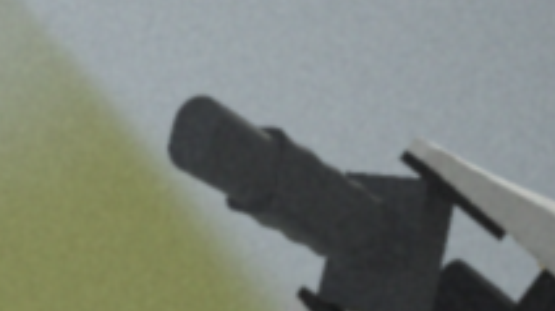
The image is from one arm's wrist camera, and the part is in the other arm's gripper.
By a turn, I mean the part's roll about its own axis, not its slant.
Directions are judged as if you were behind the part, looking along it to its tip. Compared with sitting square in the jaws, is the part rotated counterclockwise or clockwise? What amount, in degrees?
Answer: clockwise, 29°
